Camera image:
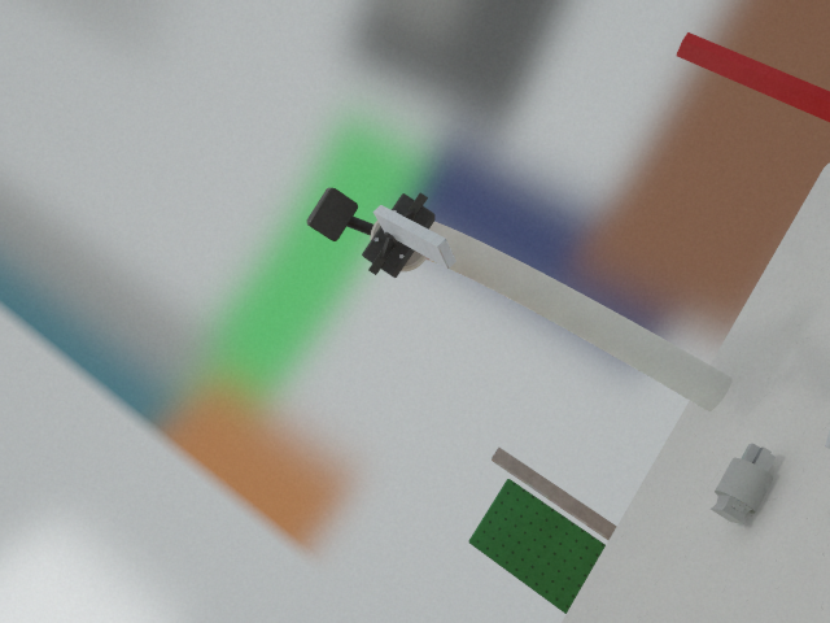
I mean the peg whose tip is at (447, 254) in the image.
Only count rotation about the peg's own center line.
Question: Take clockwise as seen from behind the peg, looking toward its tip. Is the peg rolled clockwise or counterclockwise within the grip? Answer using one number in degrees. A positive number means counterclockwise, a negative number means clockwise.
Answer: +18
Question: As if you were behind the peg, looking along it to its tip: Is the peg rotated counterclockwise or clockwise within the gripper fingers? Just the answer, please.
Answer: Counterclockwise
